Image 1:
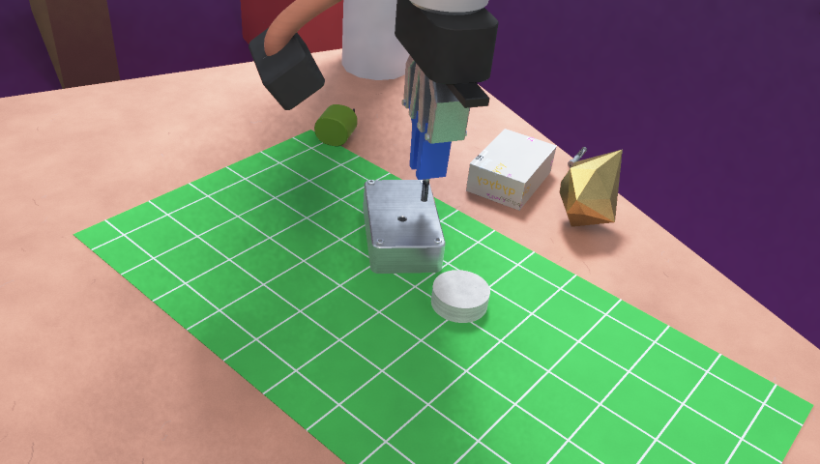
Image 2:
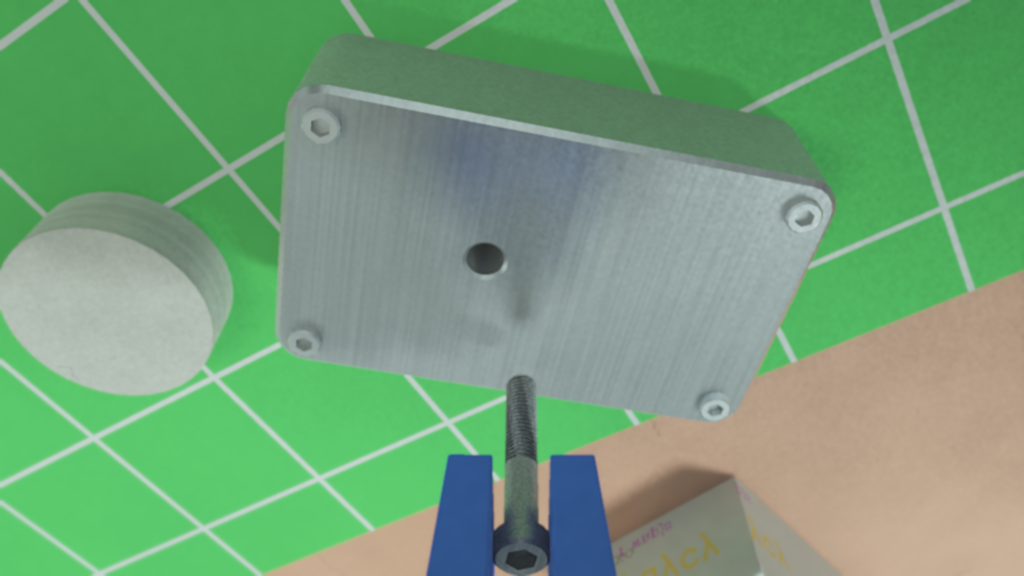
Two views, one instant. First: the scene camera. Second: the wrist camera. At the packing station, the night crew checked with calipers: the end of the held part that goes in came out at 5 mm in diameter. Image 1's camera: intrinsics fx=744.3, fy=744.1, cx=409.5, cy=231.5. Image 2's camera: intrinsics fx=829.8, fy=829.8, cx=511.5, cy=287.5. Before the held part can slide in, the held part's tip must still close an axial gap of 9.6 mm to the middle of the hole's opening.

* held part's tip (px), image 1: [424, 200]
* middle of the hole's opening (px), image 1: [402, 218]
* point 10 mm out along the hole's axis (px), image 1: [403, 207]
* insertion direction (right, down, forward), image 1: [-0.08, 0.80, 0.60]
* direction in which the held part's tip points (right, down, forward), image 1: [-0.08, 0.80, 0.60]
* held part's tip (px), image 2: [521, 384]
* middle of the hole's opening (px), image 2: [485, 261]
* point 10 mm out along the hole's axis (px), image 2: [482, 297]
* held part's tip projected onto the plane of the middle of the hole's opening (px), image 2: [521, 347]
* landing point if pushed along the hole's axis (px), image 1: [422, 211]
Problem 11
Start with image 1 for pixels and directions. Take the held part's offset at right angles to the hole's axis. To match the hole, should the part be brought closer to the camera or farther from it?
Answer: Closer
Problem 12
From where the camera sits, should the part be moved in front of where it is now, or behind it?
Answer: in front
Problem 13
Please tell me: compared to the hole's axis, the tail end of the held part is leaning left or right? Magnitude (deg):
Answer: 0°
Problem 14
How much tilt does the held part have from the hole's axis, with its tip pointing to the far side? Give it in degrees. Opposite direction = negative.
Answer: 0
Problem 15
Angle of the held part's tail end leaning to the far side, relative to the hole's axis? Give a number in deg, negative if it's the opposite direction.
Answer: 0
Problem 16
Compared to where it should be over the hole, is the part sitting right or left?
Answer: right
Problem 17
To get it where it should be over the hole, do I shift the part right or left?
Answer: left
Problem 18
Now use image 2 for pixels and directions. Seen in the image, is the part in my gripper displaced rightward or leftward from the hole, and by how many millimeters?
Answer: Rightward, 6.5 mm
